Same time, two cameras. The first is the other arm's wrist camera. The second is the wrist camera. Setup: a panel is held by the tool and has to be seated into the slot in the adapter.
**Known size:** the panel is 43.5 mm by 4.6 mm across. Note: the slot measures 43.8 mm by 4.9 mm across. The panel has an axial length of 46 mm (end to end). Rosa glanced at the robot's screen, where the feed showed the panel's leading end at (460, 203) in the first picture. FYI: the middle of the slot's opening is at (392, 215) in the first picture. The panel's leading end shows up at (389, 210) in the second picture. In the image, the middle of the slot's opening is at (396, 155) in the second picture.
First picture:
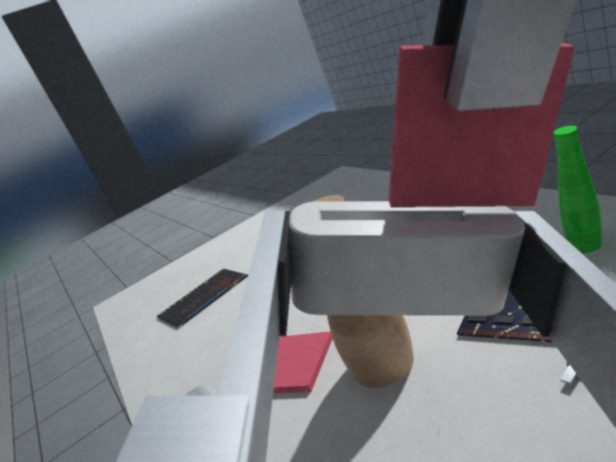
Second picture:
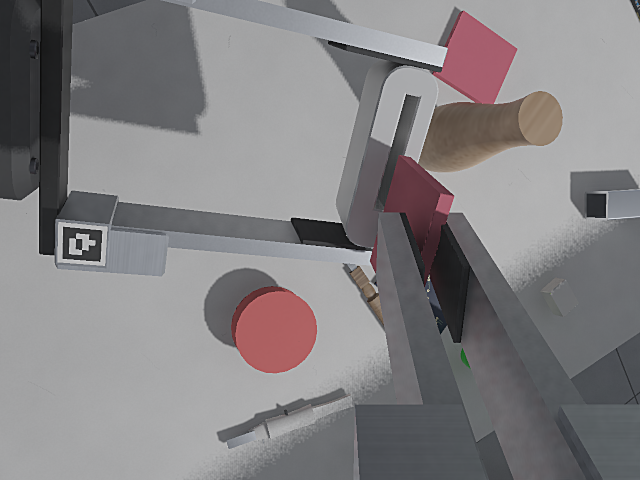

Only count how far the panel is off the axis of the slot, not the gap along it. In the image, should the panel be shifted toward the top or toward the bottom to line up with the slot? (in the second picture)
Toward the top
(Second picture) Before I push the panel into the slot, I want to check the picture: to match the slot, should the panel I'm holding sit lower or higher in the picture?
higher
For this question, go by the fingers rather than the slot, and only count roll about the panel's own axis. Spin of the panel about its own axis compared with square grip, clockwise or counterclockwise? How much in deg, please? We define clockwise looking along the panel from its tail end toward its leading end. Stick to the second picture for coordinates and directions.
Clockwise, 13 degrees
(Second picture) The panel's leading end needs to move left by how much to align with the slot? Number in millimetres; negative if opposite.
-2.2
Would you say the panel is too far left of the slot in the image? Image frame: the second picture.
Yes
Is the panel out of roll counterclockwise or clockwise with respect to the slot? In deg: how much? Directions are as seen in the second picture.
0 degrees
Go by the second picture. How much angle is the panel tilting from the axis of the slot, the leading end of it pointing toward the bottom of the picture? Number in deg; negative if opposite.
1
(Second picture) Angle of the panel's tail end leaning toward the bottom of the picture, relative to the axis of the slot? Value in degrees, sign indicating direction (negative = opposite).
-1
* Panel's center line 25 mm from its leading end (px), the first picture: (473, 124)
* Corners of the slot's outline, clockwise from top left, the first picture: (320, 211), (462, 211), (467, 219), (320, 219)
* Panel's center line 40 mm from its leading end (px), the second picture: (420, 254)
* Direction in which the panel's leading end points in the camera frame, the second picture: [-0.13, -0.40, 0.91]
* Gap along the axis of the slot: 2.7 mm
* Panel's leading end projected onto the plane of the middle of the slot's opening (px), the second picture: (387, 208)
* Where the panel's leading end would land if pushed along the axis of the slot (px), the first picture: (459, 211)
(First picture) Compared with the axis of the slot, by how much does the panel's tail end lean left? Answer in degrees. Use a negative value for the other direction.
1
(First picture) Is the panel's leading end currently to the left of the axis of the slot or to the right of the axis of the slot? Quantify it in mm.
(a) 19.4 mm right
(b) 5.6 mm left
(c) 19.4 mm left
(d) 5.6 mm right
a
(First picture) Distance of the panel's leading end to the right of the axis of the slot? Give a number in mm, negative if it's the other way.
19.4
